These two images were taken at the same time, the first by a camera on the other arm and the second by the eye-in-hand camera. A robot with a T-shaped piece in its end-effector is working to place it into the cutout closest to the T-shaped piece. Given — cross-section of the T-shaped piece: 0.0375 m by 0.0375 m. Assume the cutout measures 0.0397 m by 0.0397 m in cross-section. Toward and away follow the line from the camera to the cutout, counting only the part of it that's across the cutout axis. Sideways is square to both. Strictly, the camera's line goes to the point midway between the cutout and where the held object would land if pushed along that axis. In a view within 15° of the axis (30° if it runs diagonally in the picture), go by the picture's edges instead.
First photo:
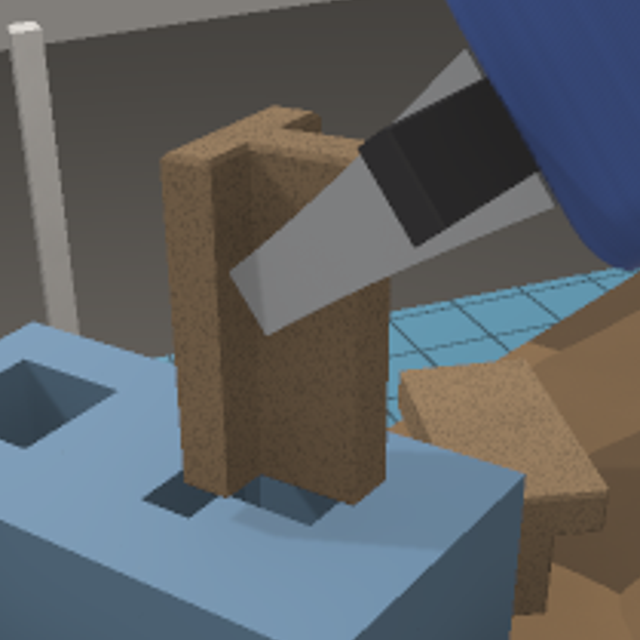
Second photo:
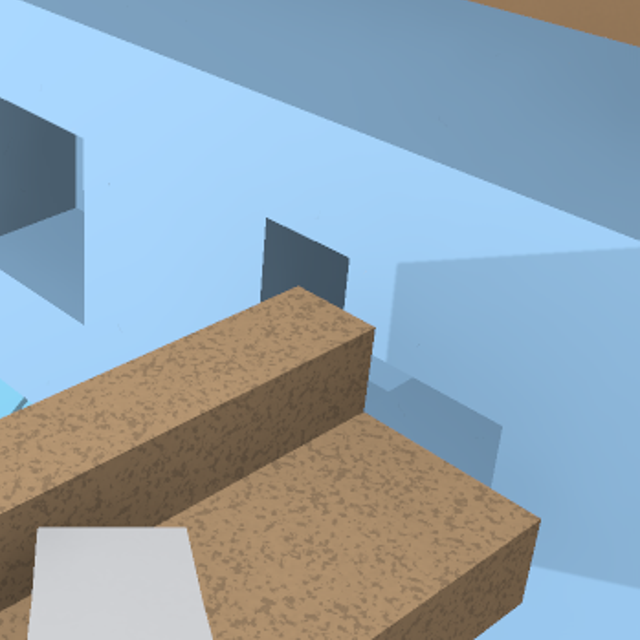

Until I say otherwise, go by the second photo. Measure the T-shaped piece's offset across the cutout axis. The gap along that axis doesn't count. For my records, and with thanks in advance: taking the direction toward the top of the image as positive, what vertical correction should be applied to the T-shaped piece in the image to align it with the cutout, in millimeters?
+10 mm
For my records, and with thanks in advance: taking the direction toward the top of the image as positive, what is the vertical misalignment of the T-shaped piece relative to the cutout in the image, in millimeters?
-10 mm
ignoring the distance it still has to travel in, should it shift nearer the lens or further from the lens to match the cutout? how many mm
further from the lens, 7 mm
